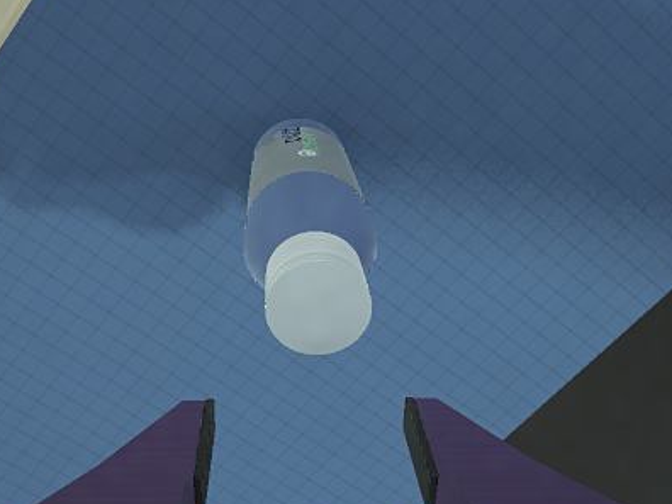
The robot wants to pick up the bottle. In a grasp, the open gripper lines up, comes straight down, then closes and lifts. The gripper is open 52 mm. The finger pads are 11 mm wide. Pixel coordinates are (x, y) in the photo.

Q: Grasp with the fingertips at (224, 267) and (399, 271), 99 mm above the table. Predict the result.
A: It's held firmly, and lifts cleanly.
